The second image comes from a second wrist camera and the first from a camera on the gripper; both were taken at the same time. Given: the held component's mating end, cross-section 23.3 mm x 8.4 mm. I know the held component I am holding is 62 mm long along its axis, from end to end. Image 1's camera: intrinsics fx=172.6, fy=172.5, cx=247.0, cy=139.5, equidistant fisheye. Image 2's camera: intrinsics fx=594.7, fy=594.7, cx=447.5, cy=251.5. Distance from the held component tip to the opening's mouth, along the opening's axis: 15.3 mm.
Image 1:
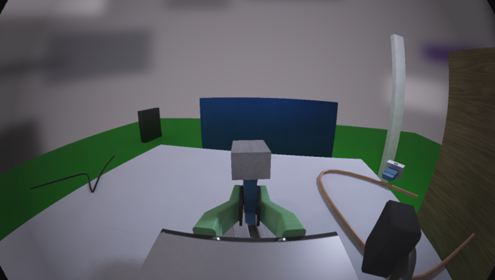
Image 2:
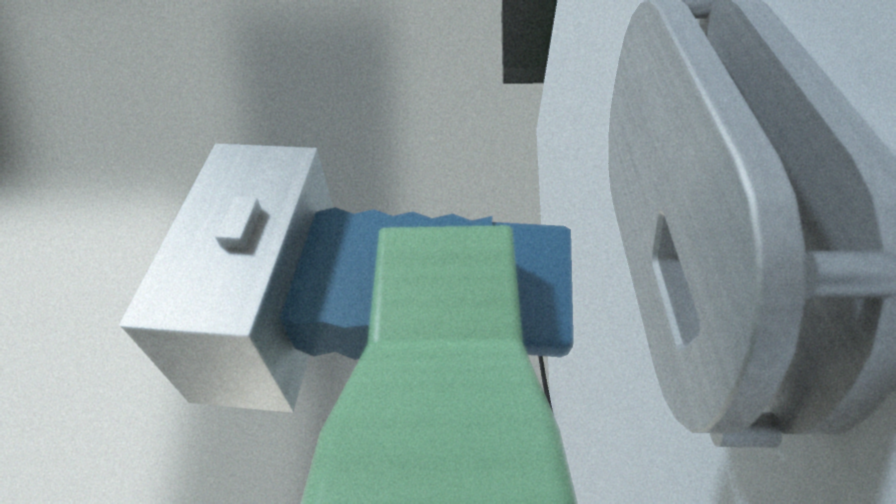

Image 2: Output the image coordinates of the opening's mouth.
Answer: (671, 282)

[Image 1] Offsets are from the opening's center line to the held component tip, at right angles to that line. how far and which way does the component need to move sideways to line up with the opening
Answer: 3 mm right

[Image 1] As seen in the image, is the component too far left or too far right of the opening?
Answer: Too far left

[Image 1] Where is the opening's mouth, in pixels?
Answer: (253, 229)

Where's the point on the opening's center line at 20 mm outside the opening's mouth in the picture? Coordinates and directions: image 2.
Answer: (541, 282)

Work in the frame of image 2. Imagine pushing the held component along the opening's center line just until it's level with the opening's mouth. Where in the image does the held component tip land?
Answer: (666, 296)

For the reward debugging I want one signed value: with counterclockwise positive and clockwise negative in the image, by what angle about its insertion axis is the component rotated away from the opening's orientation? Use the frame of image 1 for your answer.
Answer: -6°

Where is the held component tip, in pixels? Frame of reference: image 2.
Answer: (569, 295)

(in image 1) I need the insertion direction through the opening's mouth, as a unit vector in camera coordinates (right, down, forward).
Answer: [0.00, 0.96, 0.28]

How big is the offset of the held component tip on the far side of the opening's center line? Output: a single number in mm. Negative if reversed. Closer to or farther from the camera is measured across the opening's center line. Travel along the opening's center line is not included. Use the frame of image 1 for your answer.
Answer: 0

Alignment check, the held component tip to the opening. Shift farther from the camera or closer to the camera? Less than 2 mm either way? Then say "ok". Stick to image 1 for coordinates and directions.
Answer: ok

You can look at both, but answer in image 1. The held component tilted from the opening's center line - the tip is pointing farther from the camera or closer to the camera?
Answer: Closer

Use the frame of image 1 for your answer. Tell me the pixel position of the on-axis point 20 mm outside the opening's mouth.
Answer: (253, 212)

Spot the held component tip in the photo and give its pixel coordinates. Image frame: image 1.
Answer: (249, 217)

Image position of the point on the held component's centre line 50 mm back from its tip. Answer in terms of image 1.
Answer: (249, 161)

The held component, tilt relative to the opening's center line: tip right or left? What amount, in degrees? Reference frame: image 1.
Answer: Right, 1°

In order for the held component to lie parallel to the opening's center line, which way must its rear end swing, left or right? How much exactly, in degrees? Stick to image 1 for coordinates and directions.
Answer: Right, 1°

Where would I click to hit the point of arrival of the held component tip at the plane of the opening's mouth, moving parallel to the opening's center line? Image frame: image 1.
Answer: (249, 229)
